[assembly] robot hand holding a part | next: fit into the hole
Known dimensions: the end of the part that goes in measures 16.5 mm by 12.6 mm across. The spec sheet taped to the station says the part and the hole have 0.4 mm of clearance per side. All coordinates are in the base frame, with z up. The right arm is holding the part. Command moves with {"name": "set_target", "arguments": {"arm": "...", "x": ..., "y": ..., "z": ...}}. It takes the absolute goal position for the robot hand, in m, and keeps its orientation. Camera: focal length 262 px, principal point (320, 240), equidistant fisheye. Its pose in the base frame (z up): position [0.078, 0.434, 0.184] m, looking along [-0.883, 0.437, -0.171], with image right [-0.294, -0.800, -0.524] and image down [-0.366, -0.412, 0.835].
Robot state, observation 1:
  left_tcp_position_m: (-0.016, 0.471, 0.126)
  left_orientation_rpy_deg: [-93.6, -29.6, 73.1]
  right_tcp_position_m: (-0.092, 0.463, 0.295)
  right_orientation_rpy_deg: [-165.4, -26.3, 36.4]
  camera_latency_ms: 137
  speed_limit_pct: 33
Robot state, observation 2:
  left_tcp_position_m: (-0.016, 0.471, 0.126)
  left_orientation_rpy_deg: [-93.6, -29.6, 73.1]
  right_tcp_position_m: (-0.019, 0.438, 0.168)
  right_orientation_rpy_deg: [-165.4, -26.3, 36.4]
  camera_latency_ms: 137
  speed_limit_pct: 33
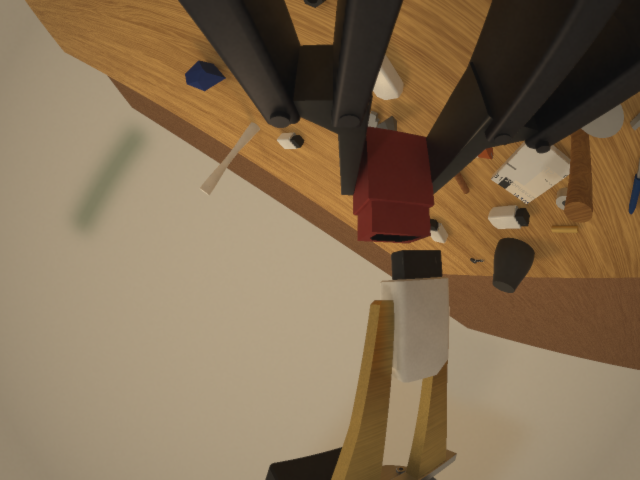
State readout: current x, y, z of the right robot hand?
(-0.019, 0.438, 0.168)
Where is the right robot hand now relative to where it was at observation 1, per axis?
(0.073, -0.025, -0.127)
